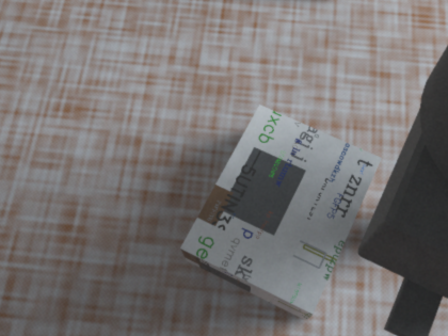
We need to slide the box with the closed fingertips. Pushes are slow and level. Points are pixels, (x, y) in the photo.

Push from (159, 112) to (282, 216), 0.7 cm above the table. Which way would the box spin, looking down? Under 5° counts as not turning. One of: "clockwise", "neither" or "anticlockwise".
neither
